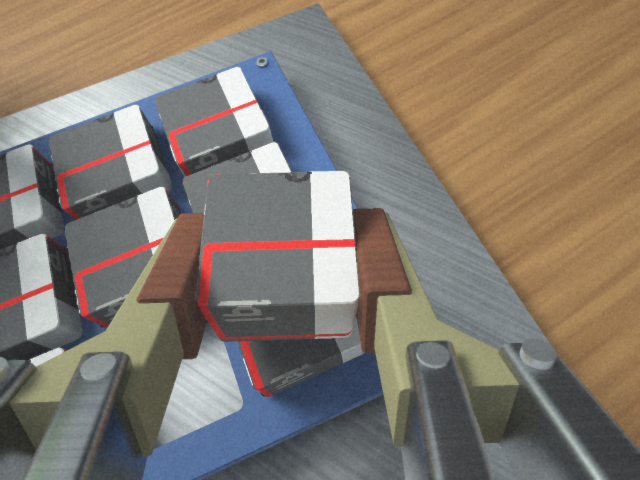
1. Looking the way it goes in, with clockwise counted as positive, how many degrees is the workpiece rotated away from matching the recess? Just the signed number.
+21
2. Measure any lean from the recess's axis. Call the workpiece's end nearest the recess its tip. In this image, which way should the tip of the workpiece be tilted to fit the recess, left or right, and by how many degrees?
Right, 5 degrees
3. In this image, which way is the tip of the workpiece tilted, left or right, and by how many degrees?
Left, 5 degrees
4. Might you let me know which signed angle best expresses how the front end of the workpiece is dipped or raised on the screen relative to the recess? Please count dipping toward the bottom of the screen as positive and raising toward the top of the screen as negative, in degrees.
+3°
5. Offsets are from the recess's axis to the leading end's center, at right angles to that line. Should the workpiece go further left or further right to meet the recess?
left
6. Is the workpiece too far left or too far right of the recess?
right
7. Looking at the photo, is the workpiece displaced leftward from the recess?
No
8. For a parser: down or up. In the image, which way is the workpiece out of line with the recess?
up
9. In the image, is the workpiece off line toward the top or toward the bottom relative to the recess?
Toward the top
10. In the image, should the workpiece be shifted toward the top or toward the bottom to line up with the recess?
Toward the bottom
